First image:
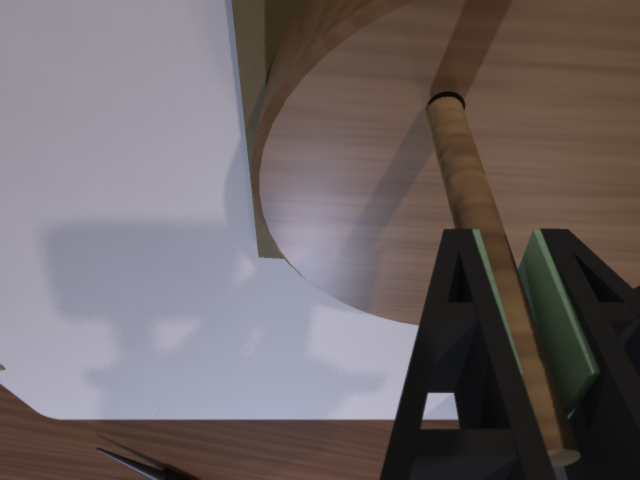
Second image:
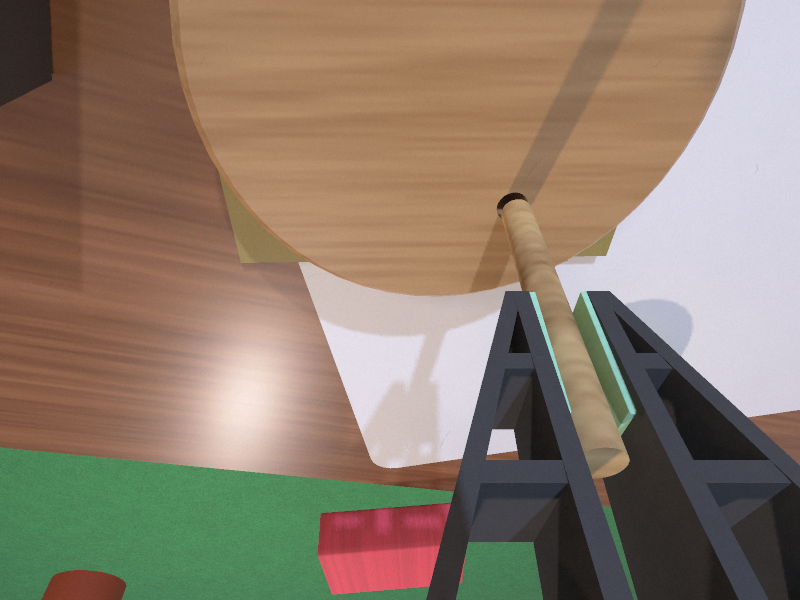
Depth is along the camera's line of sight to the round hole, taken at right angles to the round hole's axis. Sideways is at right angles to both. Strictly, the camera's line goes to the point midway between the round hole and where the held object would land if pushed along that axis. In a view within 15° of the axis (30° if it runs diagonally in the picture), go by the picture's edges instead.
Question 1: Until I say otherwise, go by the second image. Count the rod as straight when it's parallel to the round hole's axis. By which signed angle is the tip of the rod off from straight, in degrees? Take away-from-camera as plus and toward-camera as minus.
+3°

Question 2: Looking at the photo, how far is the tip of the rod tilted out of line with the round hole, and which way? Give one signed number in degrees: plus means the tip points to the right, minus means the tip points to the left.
5°
